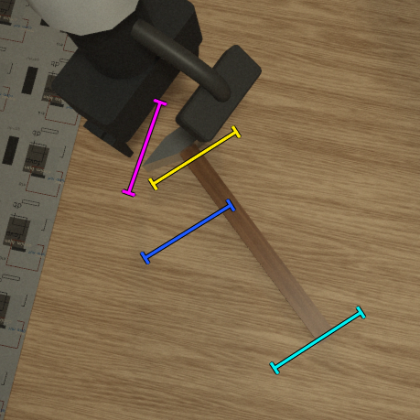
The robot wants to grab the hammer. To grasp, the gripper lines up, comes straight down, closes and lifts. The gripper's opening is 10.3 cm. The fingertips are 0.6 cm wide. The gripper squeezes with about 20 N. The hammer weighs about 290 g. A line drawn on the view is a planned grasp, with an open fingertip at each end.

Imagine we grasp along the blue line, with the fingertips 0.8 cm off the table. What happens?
A finger hits the hammer on the way in.
